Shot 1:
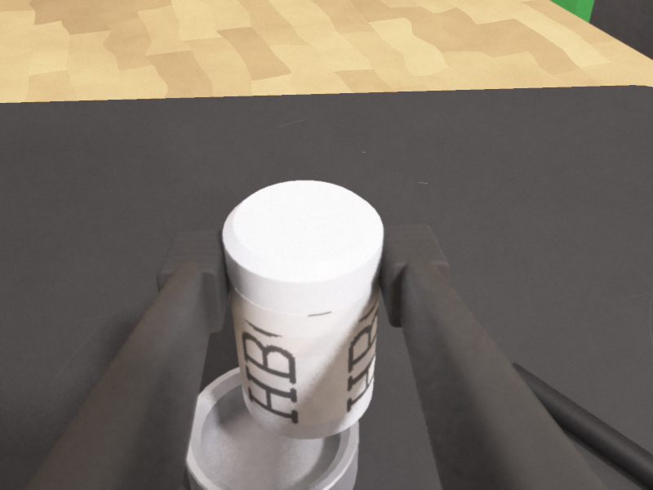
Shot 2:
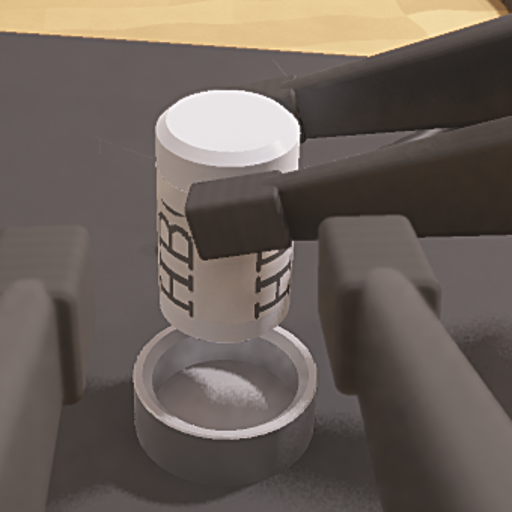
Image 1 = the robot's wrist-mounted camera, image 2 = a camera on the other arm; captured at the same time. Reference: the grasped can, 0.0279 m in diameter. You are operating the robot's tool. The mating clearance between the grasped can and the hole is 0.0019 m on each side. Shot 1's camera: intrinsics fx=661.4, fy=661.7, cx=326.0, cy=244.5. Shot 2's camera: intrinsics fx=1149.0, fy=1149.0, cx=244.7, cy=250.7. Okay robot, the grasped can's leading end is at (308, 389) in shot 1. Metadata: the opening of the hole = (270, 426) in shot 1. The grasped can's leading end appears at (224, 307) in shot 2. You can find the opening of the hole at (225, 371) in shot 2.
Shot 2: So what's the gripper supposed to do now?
Move the grasped can 9 mm toward the camera. Then slide it straight in.
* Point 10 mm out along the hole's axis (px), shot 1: (268, 398)
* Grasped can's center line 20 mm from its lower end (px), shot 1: (306, 325)
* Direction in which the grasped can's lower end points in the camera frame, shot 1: [0.00, 0.77, 0.63]
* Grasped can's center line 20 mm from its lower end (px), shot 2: (226, 231)
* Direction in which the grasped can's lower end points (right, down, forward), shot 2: [-0.03, 0.81, 0.59]
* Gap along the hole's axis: 11 mm
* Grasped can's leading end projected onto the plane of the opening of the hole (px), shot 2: (223, 344)
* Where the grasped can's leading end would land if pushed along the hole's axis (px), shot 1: (308, 419)
